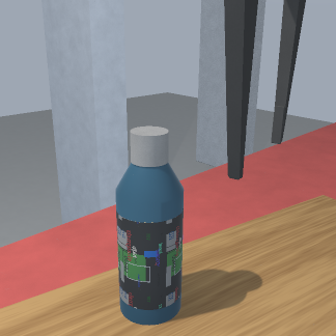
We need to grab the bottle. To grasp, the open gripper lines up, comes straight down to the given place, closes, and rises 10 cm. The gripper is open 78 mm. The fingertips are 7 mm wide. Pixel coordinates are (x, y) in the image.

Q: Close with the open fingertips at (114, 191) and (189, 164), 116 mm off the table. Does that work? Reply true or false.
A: true
